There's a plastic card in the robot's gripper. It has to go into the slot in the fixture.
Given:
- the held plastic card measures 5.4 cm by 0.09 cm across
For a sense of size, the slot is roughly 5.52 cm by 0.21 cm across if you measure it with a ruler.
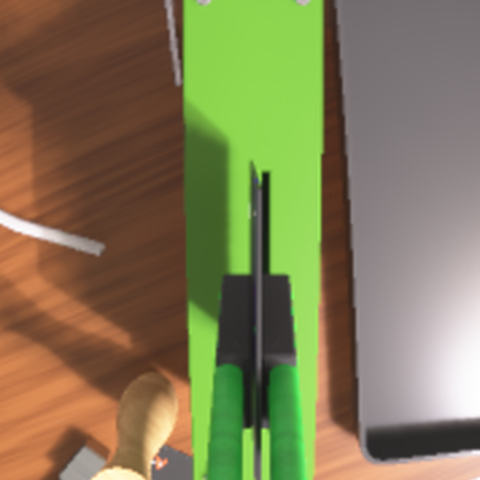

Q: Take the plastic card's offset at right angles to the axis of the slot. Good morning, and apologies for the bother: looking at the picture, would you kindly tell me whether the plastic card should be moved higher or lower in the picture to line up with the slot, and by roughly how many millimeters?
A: Lower, by 3.9 mm
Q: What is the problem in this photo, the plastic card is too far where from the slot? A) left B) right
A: A
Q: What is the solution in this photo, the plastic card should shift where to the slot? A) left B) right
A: B
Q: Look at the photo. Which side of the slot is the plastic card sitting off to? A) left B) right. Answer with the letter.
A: A
